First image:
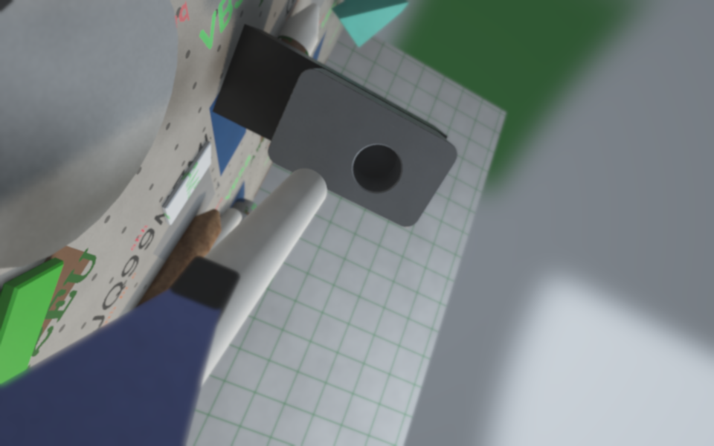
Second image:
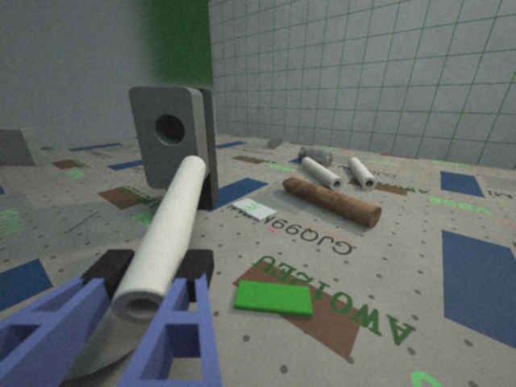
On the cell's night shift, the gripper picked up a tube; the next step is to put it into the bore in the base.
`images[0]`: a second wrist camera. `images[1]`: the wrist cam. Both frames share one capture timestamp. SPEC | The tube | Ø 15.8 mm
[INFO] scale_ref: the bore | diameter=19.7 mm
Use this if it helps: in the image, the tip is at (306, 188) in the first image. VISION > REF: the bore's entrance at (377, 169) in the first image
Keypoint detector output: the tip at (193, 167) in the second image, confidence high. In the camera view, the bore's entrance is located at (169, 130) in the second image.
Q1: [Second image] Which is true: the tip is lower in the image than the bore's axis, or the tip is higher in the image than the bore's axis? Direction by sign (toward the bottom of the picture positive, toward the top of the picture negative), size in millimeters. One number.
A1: +22.2
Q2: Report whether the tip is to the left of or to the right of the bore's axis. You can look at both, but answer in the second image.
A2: right
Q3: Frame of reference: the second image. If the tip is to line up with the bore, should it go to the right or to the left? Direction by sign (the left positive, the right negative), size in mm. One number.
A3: +16.5
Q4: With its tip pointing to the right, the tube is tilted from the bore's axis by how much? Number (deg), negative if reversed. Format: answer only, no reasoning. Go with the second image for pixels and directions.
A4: -6
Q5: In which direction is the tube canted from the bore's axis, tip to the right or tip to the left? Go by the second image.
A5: left
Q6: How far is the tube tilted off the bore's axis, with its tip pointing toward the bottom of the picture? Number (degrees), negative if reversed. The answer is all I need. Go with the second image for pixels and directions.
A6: -7
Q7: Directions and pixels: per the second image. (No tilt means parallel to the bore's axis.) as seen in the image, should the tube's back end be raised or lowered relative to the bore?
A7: it should be raised.
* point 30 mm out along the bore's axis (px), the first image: (381, 192)
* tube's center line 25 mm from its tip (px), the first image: (284, 214)
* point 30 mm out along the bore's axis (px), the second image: (148, 137)
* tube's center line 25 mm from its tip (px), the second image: (187, 184)
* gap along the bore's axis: 11.6 mm
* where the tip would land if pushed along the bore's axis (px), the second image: (197, 162)
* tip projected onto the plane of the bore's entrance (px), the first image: (310, 179)
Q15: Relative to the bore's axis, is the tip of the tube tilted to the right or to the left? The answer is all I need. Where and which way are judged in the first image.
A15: right
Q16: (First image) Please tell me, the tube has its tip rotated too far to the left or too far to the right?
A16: Too far to the right.
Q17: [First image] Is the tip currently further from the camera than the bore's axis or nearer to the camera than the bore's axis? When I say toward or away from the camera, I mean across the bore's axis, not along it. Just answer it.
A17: further
